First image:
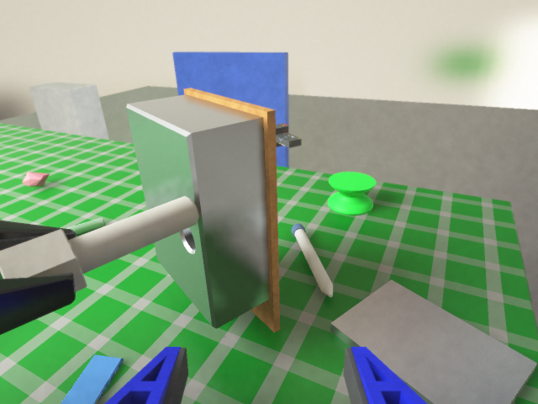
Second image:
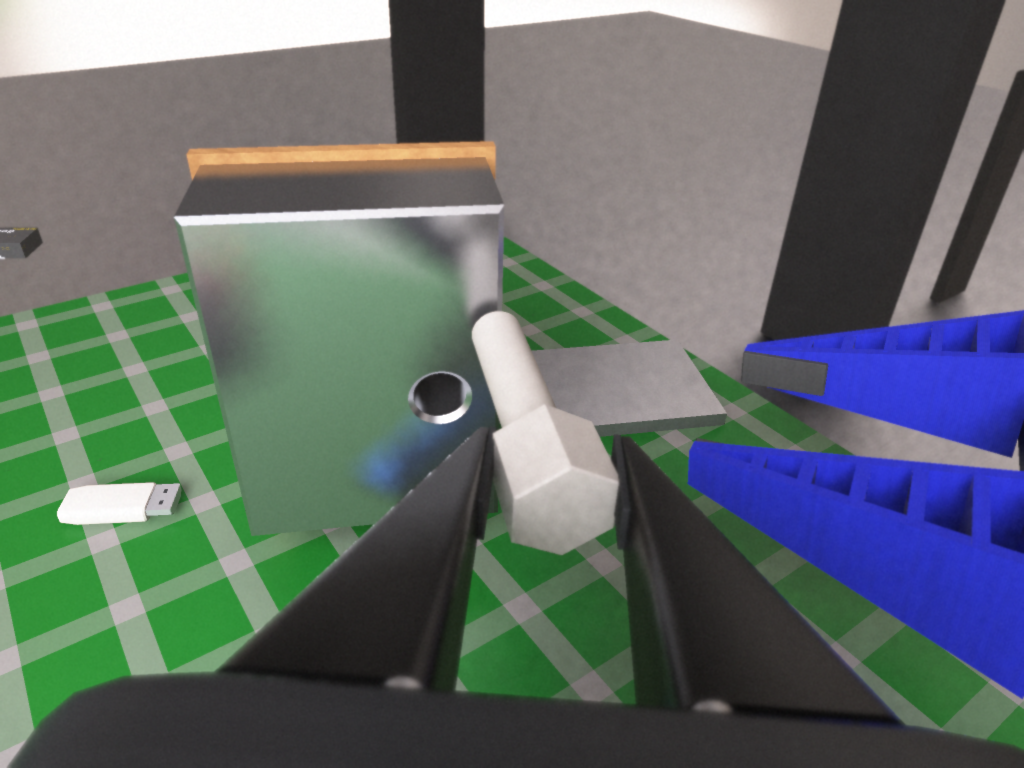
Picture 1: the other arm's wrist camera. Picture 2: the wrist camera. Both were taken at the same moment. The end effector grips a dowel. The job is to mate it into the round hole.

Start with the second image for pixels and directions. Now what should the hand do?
Swing the dowel's tail end 3.5 degrees to the left, pivoting on its tip. Shift the dowel 19.1 mm to the left and 20.4 mm further from the camera. Then guide it straight in.
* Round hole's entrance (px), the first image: x=186, y=237
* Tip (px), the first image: x=192, y=209
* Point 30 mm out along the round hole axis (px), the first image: x=128, y=259
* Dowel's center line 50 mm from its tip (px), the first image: x=74, y=257
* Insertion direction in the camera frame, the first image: [0.80, -0.29, 0.53]
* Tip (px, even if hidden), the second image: x=495, y=329
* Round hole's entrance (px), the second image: x=440, y=398
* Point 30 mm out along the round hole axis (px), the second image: x=449, y=465
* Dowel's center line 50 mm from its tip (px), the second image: x=540, y=446
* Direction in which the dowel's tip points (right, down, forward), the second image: [-0.22, -0.58, 0.78]
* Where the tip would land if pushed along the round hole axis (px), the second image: x=494, y=327
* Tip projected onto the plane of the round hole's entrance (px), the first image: x=195, y=208
